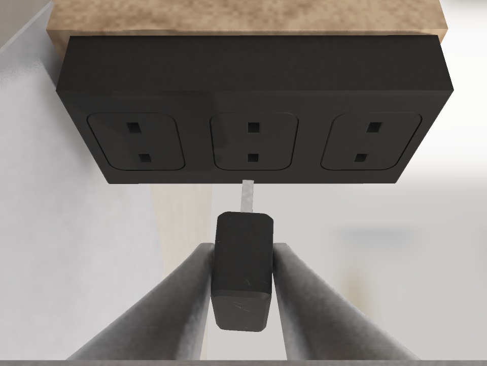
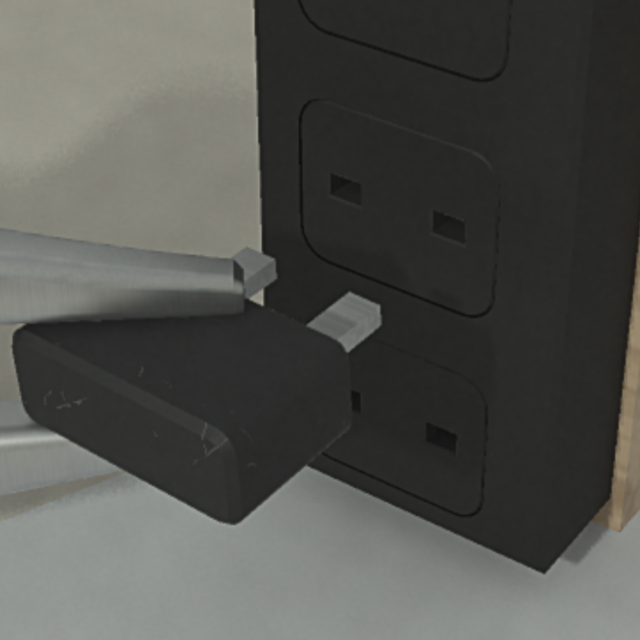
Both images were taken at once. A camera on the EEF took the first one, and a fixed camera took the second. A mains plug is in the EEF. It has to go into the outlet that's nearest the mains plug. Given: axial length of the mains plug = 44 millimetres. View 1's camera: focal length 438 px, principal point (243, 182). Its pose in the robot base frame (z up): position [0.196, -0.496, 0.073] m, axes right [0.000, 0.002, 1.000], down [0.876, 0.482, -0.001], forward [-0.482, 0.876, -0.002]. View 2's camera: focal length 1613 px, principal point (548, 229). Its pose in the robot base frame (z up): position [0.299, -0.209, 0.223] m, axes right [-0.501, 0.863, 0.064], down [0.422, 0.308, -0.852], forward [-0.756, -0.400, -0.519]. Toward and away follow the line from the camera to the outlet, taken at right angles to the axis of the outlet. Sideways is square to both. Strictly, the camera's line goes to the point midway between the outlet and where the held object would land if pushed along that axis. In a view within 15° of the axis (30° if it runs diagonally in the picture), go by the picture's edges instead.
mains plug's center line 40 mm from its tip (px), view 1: (241, 302)
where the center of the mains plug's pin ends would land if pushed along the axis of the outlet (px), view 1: (247, 145)
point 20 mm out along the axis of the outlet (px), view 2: (326, 258)
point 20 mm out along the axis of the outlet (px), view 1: (254, 187)
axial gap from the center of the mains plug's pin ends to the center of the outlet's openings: 24.4 mm
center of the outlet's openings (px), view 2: (395, 209)
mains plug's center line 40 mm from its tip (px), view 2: (139, 414)
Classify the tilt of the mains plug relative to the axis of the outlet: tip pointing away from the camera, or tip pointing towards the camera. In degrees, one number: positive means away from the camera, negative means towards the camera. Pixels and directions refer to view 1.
3
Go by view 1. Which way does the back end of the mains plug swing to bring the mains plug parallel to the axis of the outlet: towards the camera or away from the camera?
away
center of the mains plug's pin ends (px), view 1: (247, 198)
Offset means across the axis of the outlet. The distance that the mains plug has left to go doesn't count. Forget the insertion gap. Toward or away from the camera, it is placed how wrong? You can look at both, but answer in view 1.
Too far away from the camera
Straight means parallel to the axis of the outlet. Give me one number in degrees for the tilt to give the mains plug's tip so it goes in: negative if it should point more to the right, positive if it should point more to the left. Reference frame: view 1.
+3°
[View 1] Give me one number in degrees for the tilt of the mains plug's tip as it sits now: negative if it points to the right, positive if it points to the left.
-3°
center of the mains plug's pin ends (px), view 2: (314, 283)
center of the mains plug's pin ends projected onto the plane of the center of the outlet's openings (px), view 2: (398, 221)
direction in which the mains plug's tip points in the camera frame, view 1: [0.06, -0.85, 0.52]
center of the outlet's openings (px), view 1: (253, 144)
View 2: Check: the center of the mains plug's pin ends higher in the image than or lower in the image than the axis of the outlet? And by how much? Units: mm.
lower, 2.1 mm
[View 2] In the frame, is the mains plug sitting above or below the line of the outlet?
Below
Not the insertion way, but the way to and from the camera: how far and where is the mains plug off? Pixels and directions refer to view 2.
1.3 mm too far from the camera
